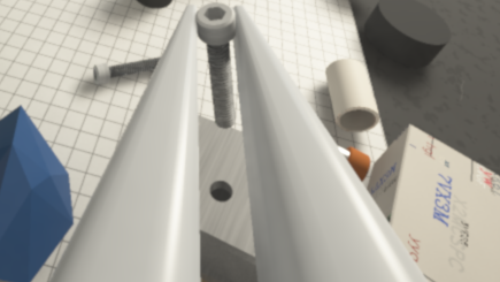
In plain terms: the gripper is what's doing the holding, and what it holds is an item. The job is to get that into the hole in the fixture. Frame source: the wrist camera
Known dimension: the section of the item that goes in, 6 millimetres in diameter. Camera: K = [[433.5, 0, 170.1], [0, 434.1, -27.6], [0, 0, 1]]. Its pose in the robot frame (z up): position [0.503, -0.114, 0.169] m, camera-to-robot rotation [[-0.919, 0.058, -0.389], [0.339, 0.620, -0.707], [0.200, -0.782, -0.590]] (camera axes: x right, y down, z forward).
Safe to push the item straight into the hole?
Not yet. Swing the item's tail end 6° right and 5° away from the camera, pivoting on its leading end. Then guide it straight in.
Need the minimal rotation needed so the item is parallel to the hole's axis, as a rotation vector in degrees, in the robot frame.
[1, -7, -2]
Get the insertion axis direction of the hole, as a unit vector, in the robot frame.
[-0.16, 0.18, -0.97]
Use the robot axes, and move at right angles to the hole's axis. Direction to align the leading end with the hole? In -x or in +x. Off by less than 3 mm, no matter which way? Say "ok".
ok
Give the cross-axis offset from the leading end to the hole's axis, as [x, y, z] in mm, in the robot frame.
[-0.2, -0.1, 0.0]
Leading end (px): [225, 120]
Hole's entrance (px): [221, 190]
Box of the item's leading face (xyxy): [214, 112, 235, 129]
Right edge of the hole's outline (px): [232, 192]
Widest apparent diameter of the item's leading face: 20 px
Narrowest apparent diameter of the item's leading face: 17 px
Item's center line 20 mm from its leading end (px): [220, 72]
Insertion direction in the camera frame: [0.02, 0.86, 0.51]
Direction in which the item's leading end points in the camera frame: [0.13, 0.82, 0.56]
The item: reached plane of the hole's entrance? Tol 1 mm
No
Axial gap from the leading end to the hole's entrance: 33.3 mm
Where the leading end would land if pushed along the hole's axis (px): [220, 191]
